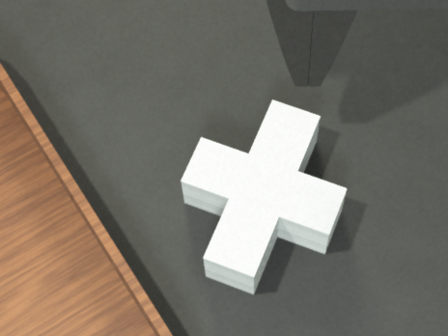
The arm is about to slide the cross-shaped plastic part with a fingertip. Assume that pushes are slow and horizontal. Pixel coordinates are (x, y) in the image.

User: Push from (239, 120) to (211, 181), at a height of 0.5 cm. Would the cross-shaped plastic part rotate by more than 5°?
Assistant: Yes.
